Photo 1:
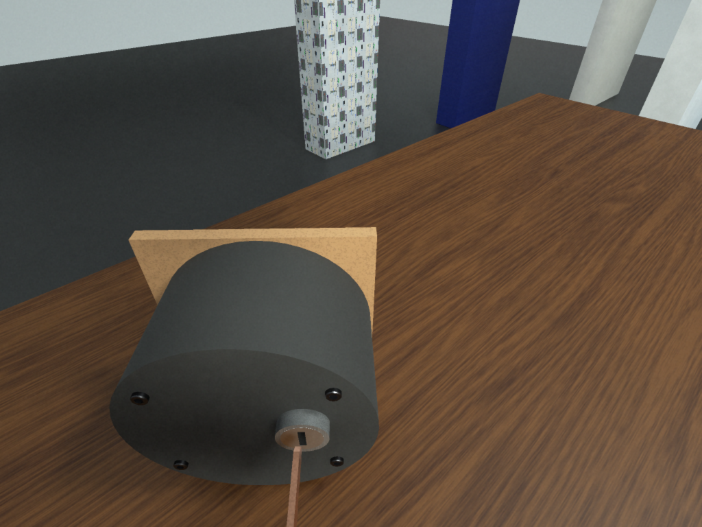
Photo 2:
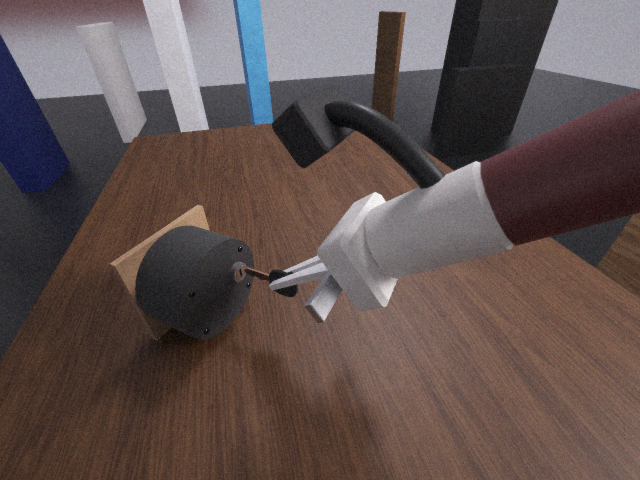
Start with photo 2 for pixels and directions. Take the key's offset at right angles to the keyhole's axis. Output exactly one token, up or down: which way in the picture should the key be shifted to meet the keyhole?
down

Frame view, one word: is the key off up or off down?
up

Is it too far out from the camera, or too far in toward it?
Too far in toward the camera, 5 mm.

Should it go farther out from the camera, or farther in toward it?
Farther out from the camera, 5 mm.
